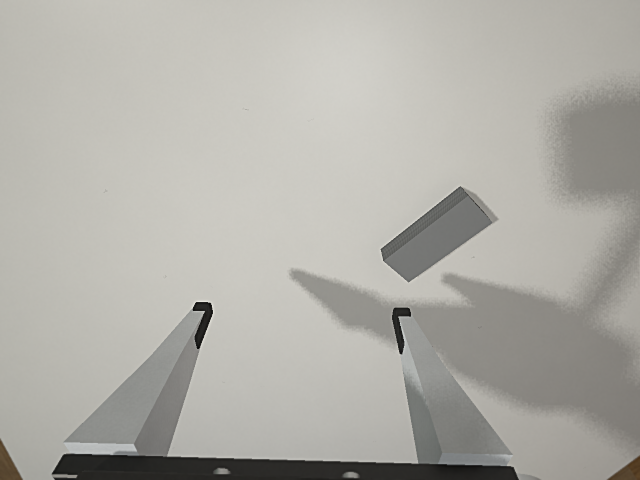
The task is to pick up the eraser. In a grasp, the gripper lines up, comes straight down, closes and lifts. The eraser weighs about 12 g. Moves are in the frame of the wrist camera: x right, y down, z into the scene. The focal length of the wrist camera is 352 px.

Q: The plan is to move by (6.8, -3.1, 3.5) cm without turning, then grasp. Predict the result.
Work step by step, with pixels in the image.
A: Open fingertips: (355, 238) and (503, 242)
Their height above the table: 0.7 cm
Way in: clear.
The fingers overlap it by 0.5 cm from their tips.
Width at the pads: 3.5 cm
Once gripped, the pads press on it about 15° from head-on.
Weight: about 12 g
Center of mass: (433, 236), 0.3 cm horizontally from the middle of where it's gripped
The pads can hold that.
Answer: It's held firmly, and lifts cleanly.

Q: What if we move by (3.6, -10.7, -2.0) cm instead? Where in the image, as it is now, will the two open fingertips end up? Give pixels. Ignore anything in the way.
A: (288, 46) and (494, 52)

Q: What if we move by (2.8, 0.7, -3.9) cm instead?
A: (260, 349) and (498, 356)
